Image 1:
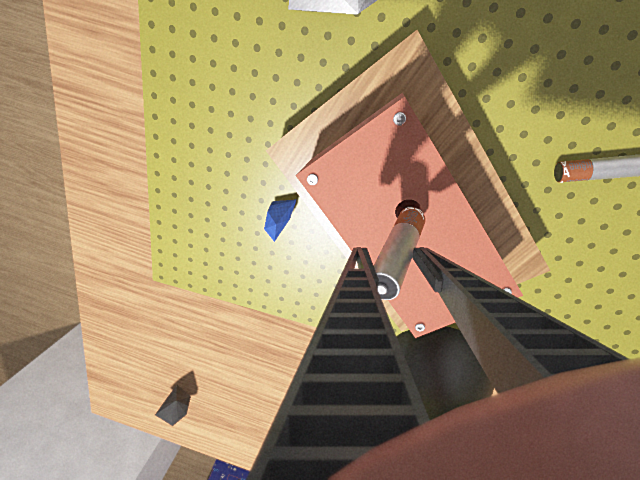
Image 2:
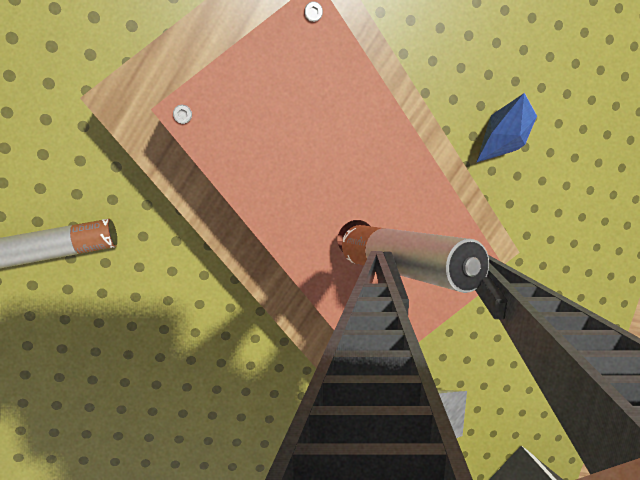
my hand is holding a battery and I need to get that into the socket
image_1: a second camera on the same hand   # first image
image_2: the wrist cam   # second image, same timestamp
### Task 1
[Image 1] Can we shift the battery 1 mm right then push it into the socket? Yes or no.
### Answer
No. That move goes the wrong way. Tilt the battery's rear end 15° right and 4° to the near side, pivoting on its tip. Move the battery 1 mm left. Then slide it straight in.
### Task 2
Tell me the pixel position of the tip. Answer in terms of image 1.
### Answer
(412, 218)
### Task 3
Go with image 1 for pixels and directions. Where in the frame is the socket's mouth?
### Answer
(408, 211)
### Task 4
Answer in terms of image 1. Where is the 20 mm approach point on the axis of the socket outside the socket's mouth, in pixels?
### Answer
(410, 231)
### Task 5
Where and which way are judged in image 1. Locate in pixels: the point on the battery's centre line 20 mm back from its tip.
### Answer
(400, 245)
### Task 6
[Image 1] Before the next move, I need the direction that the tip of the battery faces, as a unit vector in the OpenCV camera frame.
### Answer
[0.41, -0.52, 0.75]
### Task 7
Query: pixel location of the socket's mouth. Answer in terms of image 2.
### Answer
(356, 238)
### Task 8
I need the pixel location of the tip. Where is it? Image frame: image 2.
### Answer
(358, 244)
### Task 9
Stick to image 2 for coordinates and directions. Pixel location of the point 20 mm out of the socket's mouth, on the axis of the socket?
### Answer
(376, 257)
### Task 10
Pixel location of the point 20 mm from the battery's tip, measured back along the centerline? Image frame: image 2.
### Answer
(399, 252)
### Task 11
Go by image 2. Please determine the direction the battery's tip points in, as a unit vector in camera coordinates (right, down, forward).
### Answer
[-0.41, -0.09, 0.91]
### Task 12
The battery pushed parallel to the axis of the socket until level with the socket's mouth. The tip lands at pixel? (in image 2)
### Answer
(352, 238)
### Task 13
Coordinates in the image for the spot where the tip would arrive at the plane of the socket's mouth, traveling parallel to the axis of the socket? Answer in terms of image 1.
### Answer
(411, 212)
